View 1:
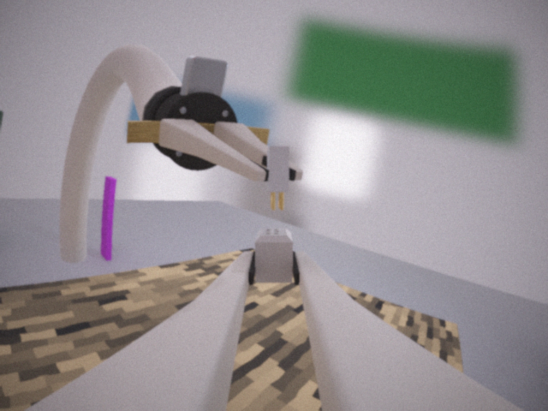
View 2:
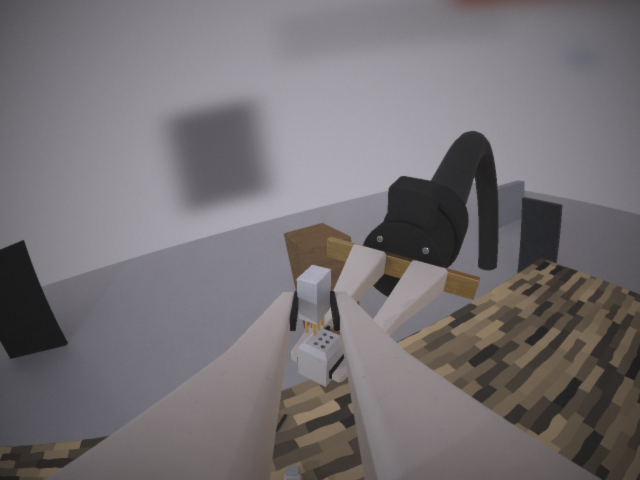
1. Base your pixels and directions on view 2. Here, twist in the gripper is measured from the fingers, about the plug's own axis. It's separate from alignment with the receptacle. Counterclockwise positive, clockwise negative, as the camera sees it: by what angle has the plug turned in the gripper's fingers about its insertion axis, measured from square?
-28.2°
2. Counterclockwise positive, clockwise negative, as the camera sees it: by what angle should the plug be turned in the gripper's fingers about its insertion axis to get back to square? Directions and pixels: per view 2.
28.2°
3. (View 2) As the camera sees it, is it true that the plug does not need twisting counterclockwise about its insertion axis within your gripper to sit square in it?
No
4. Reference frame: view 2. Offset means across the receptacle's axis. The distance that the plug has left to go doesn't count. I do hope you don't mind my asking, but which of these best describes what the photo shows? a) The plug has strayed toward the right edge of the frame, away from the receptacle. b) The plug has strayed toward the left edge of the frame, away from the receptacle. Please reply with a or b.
b
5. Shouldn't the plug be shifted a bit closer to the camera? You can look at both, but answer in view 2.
No
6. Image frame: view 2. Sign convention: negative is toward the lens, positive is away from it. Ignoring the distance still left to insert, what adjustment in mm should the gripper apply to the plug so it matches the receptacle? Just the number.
3
